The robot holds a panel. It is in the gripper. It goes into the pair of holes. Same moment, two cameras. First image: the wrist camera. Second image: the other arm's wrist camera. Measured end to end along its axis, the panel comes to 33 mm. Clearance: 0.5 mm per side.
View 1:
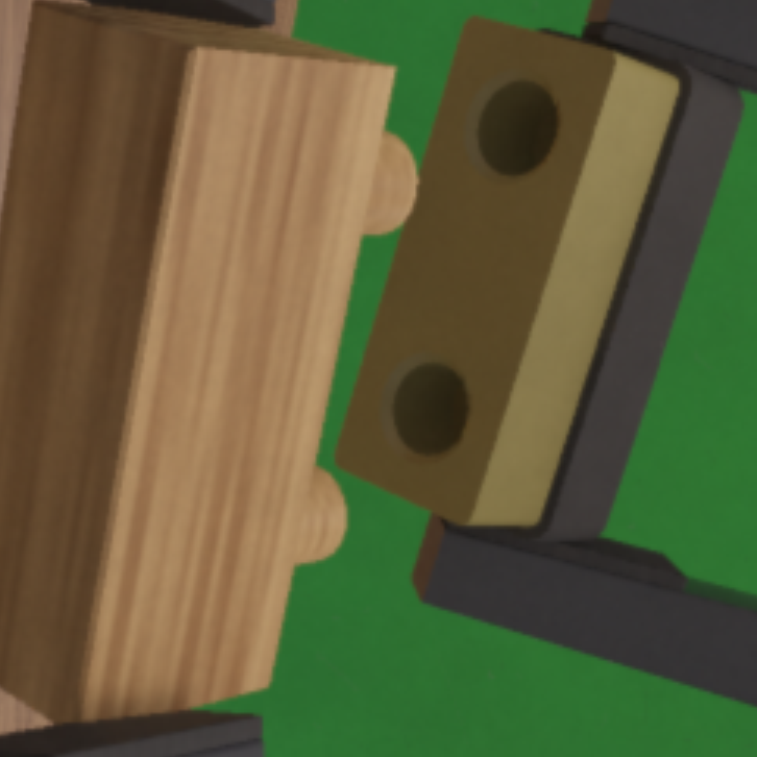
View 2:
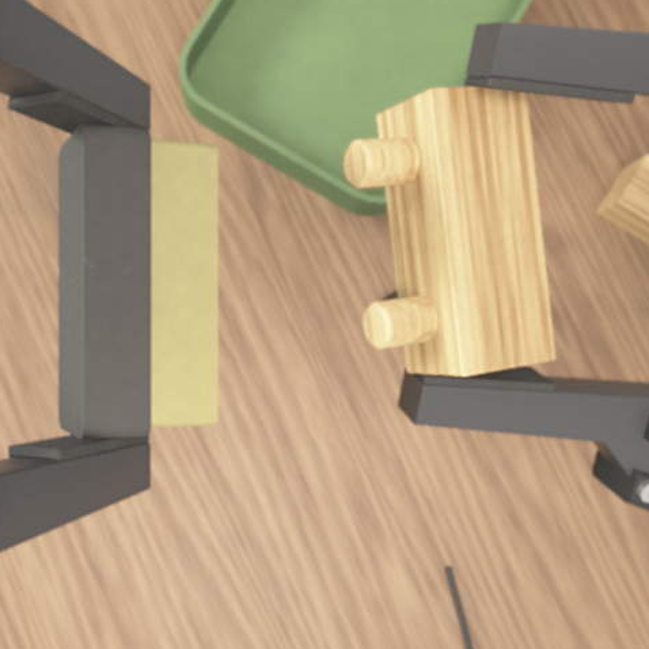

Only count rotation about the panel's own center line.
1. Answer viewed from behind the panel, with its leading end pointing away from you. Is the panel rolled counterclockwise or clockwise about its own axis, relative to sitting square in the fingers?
Clockwise
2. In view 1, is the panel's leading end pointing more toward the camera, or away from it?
Away
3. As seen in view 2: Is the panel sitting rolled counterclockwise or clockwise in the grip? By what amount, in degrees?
Counterclockwise, 20 degrees
